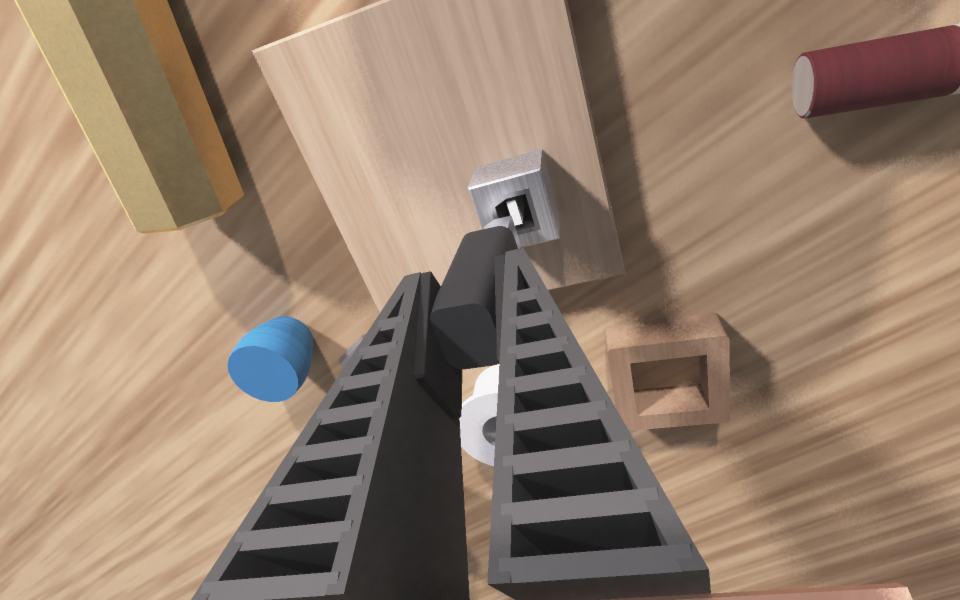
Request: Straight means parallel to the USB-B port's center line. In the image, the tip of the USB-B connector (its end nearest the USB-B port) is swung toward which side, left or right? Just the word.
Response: right

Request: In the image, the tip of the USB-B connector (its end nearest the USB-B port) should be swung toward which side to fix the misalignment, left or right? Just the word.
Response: left

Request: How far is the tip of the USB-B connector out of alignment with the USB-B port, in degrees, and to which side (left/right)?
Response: 3 degrees, right

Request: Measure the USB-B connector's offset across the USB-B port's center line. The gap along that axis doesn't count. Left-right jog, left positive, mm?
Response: -2.1 mm

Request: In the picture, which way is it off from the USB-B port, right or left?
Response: left

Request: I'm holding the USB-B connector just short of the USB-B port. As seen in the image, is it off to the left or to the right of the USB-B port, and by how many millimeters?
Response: To the left, 2.1 mm

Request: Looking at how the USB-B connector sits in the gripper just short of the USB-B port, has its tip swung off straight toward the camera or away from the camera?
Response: Its tip has swung 2° toward the camera.

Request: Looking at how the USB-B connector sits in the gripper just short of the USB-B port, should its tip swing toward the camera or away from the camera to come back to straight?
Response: Its tip should swing 2° away from the camera.

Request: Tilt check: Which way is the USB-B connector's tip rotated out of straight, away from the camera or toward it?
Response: The tip is rotated 2° toward the camera.

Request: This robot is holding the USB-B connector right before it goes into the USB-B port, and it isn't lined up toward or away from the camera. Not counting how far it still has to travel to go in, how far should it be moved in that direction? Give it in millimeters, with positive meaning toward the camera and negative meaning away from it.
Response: +4.2 mm

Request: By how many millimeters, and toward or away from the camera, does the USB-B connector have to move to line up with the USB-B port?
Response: 4.2 mm toward the camera.
